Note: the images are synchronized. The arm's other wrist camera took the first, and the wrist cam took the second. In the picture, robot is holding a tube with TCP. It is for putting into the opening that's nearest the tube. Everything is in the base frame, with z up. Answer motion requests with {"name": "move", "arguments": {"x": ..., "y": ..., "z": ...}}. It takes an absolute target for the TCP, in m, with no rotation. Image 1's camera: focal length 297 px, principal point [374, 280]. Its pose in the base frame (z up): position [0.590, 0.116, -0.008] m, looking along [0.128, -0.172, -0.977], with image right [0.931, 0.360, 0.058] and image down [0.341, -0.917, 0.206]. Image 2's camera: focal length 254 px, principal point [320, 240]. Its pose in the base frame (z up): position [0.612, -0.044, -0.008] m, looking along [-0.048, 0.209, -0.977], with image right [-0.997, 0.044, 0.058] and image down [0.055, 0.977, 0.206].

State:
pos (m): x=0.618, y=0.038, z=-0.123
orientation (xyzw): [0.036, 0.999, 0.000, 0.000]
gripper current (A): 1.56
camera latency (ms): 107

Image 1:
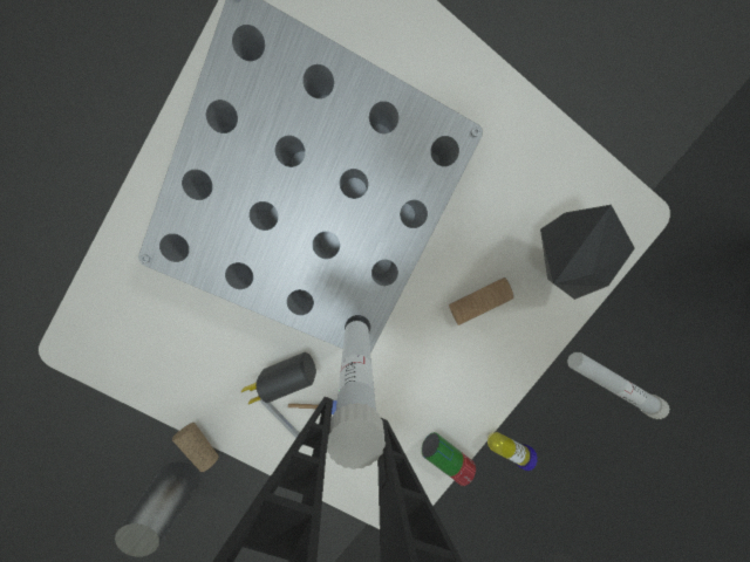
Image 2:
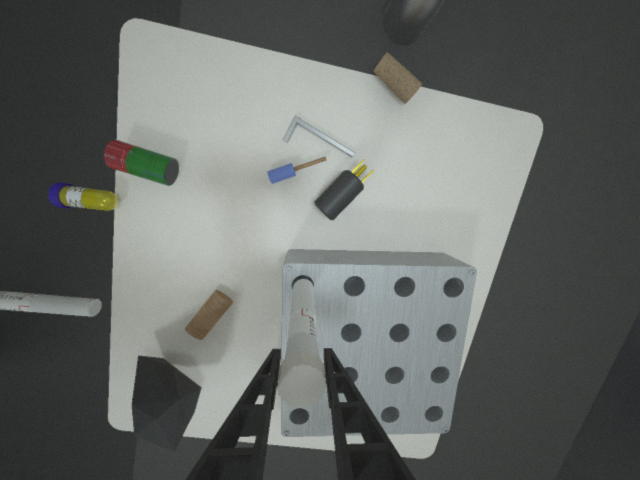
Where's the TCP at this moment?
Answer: x=0.618, y=0.038, z=-0.123
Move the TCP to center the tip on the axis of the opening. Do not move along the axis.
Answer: {"name": "move", "arguments": {"x": 0.618, "y": 0.039, "z": -0.123}}
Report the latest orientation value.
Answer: [0.036, 0.999, 0.000, 0.000]
